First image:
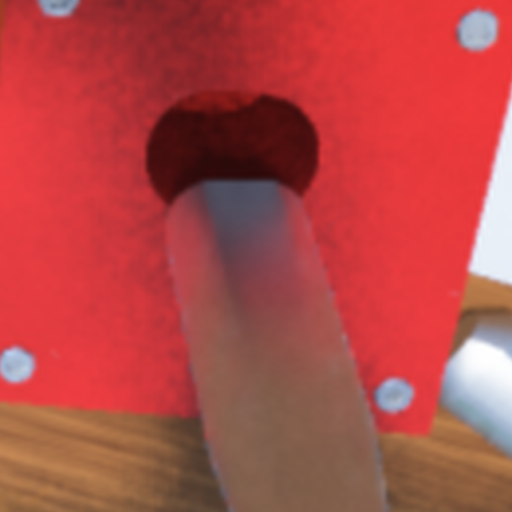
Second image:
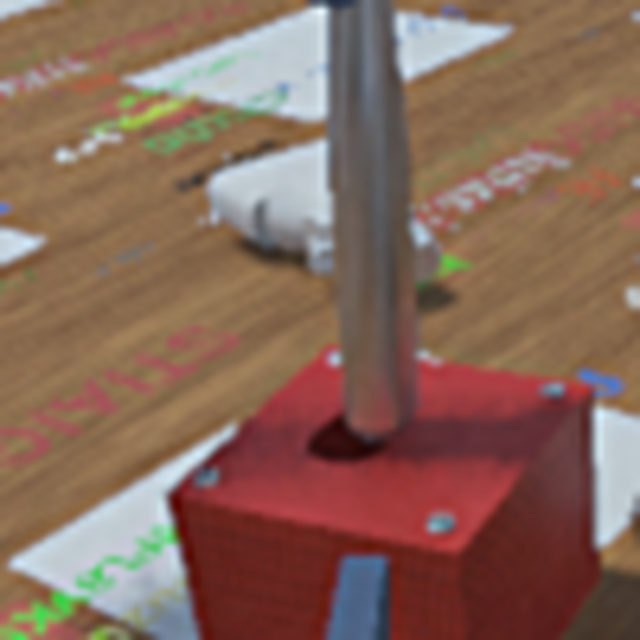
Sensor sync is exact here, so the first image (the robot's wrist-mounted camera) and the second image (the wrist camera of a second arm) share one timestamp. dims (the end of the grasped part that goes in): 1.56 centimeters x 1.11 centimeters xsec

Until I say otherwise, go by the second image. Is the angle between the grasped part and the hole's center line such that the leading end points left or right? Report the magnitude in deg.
3.9 degrees left
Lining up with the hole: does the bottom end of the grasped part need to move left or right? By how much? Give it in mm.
5.0 mm left
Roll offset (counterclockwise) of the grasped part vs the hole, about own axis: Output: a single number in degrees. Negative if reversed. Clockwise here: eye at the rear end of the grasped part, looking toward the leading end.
4.2
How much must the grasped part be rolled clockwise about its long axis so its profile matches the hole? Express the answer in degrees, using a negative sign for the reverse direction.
4.2
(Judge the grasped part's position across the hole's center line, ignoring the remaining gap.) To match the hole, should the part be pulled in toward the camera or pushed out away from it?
Pushed out
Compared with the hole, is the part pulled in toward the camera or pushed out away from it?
Pulled in
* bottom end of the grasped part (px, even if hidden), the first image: (231, 210)
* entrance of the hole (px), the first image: (232, 156)
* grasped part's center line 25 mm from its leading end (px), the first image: (260, 320)
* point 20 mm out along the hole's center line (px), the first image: (251, 228)
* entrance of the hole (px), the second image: (355, 435)
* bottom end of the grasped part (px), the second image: (384, 429)
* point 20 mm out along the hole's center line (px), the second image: (339, 329)
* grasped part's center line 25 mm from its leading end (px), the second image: (376, 294)
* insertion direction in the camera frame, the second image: [0.07, 0.80, 0.60]
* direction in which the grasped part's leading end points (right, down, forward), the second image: [0.01, 0.80, 0.60]
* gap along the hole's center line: 1.7 mm
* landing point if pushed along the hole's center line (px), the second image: (385, 438)
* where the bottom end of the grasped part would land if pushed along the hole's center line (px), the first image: (229, 204)
